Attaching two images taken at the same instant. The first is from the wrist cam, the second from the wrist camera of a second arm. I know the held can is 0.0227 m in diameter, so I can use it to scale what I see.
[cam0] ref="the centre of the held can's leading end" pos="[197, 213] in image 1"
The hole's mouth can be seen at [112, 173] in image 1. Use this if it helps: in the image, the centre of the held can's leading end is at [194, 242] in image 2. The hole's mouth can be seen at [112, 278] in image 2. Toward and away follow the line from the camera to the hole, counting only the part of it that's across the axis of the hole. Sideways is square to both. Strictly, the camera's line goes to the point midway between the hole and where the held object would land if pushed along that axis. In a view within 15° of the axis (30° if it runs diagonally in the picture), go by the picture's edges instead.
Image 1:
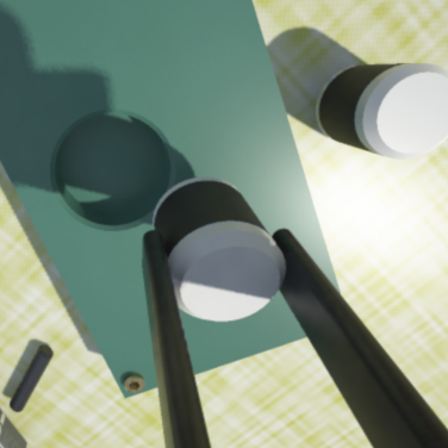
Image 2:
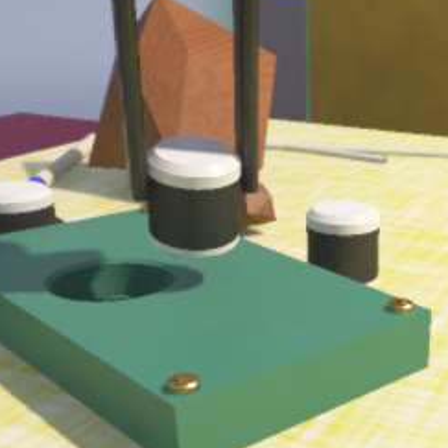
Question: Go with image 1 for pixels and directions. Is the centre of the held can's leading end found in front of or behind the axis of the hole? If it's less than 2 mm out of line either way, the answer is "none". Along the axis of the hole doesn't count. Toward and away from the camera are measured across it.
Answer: behind
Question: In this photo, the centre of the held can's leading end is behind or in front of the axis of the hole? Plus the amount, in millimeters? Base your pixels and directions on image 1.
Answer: behind, 15 mm
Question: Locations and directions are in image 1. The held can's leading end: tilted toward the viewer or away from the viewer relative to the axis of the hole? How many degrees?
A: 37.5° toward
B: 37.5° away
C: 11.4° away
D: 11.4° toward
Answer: D
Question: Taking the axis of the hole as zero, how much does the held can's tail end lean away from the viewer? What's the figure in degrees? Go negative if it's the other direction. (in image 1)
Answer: 11.4
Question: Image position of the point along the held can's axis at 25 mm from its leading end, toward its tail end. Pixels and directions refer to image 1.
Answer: [229, 285]
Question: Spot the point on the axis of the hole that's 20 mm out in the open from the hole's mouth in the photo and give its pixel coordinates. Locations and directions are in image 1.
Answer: [113, 196]
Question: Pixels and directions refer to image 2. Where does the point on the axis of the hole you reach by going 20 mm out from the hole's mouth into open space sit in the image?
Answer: [103, 204]
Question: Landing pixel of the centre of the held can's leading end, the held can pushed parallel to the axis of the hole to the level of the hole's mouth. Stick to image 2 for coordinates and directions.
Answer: [197, 279]
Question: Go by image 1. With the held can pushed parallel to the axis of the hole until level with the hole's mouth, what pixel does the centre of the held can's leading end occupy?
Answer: [188, 199]
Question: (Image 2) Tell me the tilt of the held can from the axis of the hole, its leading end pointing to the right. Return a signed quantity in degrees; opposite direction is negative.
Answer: -3.1
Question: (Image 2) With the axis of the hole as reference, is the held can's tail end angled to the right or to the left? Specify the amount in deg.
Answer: right, 3.1°
